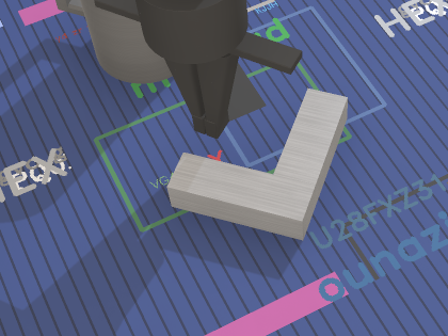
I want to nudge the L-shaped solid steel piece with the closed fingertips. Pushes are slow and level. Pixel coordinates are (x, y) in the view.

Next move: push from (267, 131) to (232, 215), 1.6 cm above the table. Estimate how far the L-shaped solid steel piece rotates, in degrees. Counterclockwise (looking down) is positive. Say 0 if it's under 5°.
12
